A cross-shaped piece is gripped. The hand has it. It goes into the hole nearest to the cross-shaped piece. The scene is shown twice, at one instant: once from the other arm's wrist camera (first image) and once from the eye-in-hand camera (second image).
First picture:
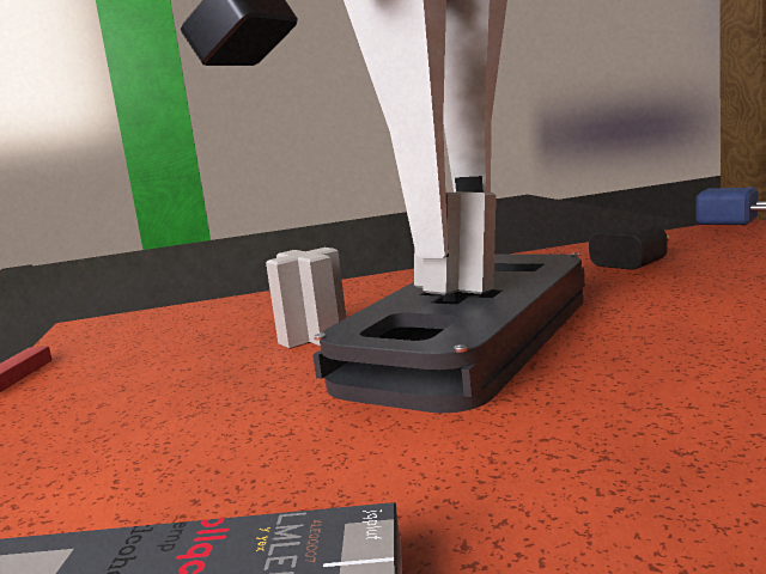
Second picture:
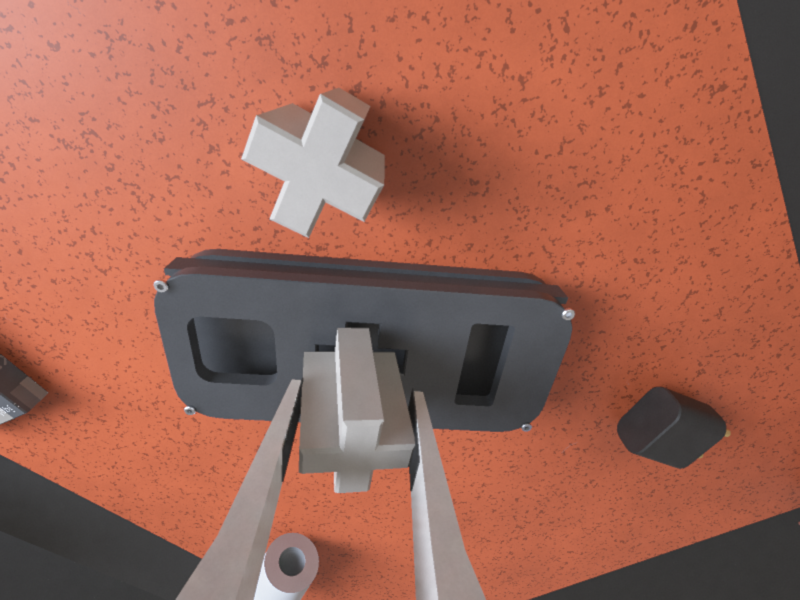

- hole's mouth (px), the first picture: (460, 292)
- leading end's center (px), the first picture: (453, 289)
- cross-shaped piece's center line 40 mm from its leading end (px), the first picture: (454, 204)
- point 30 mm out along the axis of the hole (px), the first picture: (455, 231)
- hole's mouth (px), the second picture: (361, 360)
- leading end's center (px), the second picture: (348, 361)
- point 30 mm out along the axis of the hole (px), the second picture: (356, 415)
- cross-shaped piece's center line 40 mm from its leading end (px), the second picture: (356, 445)
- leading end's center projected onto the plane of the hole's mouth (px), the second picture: (349, 356)
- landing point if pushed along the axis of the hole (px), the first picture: (453, 295)
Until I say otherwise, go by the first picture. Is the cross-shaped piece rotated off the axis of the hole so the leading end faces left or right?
left
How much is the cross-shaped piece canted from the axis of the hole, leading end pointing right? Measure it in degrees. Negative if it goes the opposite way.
-6
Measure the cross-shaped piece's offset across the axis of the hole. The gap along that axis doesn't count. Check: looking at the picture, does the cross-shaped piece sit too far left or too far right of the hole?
Too far left
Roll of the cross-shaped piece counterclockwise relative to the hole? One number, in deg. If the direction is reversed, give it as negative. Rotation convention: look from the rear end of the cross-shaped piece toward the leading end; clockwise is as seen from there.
-3
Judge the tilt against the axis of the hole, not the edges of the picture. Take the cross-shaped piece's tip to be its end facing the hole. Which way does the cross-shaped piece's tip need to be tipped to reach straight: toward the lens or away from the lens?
Away from the lens, by 6°.
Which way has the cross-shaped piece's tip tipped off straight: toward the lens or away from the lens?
Toward the lens, by 6°.
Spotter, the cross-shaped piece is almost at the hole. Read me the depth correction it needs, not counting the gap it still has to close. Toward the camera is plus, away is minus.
-3.7 mm
